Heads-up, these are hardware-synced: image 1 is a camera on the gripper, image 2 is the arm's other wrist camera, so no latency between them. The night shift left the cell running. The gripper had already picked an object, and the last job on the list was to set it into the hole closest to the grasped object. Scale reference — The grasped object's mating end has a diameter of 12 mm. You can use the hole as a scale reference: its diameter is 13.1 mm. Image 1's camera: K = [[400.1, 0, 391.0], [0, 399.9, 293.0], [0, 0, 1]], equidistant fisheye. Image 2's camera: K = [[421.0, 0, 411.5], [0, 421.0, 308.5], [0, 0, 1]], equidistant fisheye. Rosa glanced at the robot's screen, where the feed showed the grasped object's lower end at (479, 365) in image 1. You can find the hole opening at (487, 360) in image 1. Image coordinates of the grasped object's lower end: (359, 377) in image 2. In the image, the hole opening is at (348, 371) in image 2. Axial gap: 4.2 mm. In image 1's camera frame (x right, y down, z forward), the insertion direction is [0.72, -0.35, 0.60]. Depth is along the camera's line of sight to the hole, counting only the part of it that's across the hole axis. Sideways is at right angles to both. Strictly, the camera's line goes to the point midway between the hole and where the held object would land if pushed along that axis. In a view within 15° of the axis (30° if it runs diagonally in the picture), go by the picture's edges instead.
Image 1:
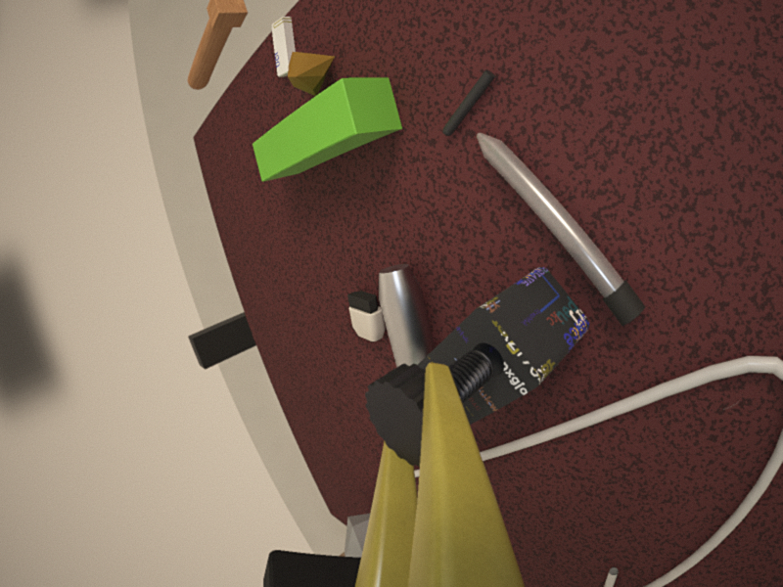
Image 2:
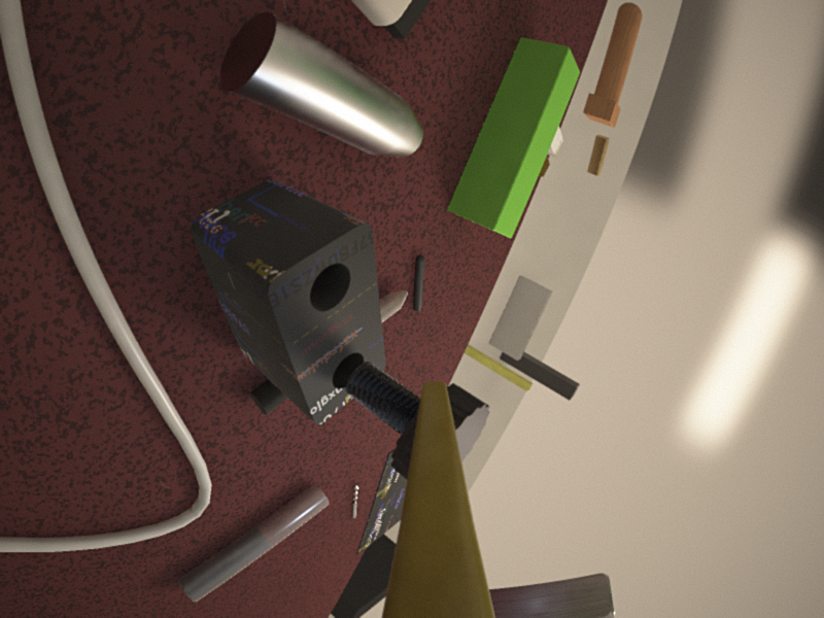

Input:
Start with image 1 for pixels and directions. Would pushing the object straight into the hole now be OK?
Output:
Yes. It's lined up and straight, so push it straight in.
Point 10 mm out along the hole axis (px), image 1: (470, 374)
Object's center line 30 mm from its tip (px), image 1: (417, 413)
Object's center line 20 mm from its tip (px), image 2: (409, 415)
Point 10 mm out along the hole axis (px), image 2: (371, 389)
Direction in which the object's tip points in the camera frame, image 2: [-0.75, -0.45, 0.48]
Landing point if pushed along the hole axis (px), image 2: (349, 370)
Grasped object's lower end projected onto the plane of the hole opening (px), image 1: (487, 359)

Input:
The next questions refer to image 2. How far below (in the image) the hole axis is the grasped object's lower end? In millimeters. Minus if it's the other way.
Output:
-0.4
